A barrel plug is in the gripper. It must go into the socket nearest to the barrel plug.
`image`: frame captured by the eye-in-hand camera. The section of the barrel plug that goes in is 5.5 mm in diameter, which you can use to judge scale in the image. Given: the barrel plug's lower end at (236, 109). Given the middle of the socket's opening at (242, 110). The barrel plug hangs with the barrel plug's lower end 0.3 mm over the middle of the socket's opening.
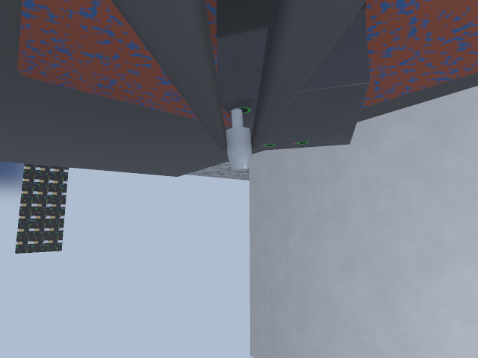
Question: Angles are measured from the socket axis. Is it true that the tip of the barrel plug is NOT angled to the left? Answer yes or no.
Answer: no
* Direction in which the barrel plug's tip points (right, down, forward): [-0.07, -0.99, 0.07]
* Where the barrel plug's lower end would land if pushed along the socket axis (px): (236, 108)
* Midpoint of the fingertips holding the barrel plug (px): (239, 144)
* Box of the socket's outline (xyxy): [236, 108, 248, 112]
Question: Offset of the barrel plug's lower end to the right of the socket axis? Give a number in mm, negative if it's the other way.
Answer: -3.1
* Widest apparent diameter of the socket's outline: 12 px
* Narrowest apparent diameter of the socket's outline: 4 px
